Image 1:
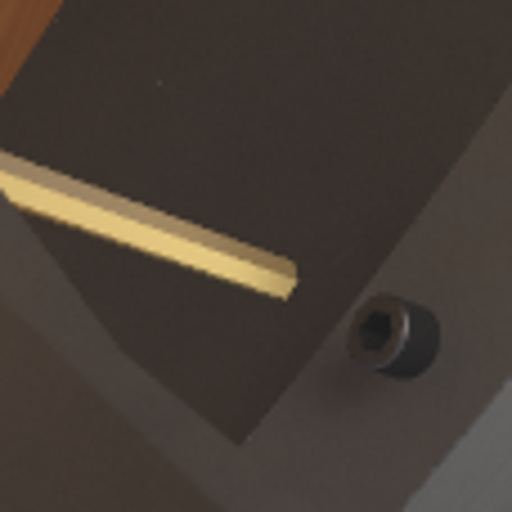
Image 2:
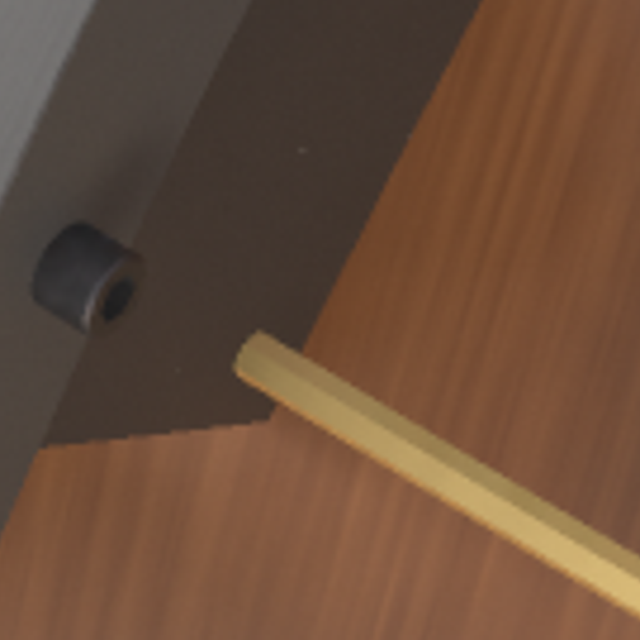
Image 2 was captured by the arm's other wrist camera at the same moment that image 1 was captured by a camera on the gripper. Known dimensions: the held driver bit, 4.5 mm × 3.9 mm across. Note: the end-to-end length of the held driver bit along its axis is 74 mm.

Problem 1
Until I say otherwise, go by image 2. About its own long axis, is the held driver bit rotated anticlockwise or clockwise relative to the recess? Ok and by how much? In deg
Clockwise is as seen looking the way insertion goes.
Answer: Unclear from this view: somewhere between 5.0 deg clockwise and 25.0 deg anticlockwise. I'd look again from closer, or from another side.
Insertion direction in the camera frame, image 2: [-0.86, -0.49, 0.15]
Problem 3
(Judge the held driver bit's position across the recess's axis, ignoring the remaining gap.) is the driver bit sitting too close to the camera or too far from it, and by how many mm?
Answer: too far from the camera, 6 mm
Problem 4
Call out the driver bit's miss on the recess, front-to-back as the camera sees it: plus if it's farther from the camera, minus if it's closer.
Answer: +6 mm
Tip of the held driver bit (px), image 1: (284, 280)
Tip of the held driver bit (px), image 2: (246, 352)
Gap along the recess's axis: 10 mm
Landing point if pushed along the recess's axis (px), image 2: (153, 294)
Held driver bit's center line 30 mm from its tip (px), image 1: (74, 203)
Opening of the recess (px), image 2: (118, 298)
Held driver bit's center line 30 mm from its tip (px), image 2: (543, 530)
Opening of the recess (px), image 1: (375, 331)
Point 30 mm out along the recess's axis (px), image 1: (182, 264)
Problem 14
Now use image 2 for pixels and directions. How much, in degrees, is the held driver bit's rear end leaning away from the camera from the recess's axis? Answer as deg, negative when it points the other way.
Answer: 0.0
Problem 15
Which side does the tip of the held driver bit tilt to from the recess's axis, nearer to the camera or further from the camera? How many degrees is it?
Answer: 0.0 deg
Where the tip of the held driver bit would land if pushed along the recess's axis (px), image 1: (345, 302)
